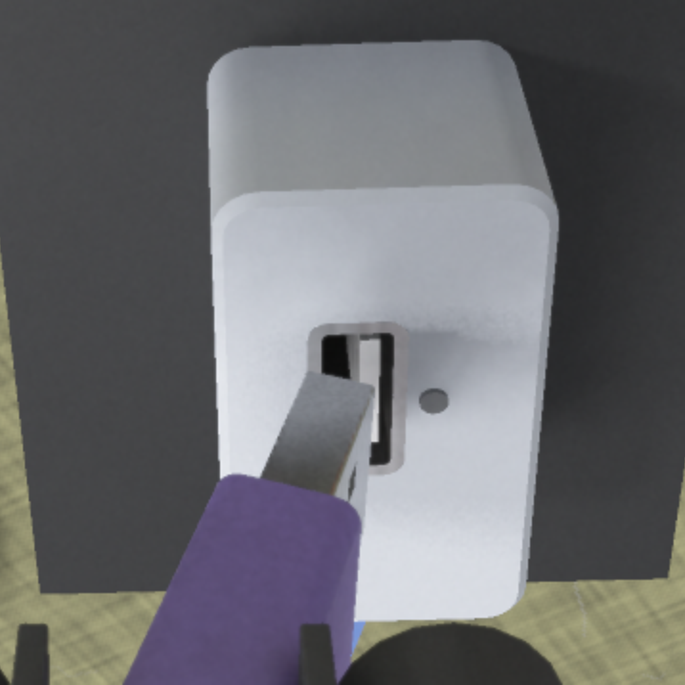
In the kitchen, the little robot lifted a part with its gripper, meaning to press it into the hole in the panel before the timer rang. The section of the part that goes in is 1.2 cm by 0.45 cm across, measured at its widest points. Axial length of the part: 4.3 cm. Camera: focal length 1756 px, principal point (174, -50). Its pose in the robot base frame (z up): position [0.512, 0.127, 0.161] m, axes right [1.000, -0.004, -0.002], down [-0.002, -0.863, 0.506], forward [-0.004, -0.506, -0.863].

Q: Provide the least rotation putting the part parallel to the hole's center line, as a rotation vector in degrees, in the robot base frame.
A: [7, 19, 0]
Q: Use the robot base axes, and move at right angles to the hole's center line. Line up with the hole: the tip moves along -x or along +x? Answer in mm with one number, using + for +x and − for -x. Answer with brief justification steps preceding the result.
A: Move right ≈ 1.8 mm, along [0.99, 0.13, 0.00]
Move farther from the camera ≈ 2.9 mm, along [0.13, -0.99, 0.00]
x: 1.8 × 0.99 + 2.9 × 0.13 = 2.2 mm
So: 2.2
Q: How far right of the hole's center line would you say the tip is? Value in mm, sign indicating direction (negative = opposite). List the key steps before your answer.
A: Tip at (335, 452), hole at (357, 401)
Gap along the axis ≈ 7.2 mm
Pushed straight in, it lands at (327, 372)
Its miss has a component of 25.9 px left
Scale that way ≈ 14.71 px/mm
Offset = 25.9 / 14.71 = 1.8 mm
So: -1.8
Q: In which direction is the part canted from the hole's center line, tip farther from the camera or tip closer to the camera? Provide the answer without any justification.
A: Farther
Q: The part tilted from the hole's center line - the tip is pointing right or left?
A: Right
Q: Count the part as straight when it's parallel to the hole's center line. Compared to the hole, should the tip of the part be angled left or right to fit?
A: Left.
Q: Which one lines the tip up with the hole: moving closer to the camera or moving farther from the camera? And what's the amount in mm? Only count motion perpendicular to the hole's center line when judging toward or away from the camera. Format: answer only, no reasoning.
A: 2.9 mm farther
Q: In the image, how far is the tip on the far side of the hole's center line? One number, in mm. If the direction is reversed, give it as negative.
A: -2.9
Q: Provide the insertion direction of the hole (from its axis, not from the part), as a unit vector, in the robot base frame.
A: [0.00, 0.00, -1.00]
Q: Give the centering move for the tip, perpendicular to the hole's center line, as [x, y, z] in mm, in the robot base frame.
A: [2.1, -2.7, 0.0]
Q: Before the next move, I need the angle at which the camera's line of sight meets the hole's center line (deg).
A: 45
